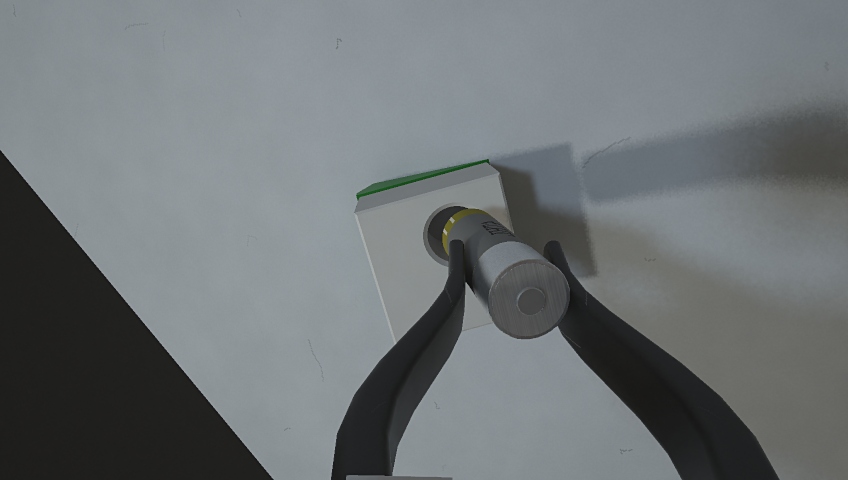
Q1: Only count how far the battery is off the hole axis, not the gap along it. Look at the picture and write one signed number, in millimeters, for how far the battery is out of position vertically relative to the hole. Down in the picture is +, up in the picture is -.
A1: -3.2 mm

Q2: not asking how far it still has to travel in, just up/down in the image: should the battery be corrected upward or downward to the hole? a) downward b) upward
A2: a

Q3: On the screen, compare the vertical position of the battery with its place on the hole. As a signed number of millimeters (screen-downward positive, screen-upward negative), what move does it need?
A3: +3.2 mm

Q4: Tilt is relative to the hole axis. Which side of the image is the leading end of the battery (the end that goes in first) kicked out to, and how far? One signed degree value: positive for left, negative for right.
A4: 5°

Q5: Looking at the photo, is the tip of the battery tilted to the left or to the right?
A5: To the left.

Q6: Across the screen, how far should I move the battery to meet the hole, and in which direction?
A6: 3.5 mm to the left
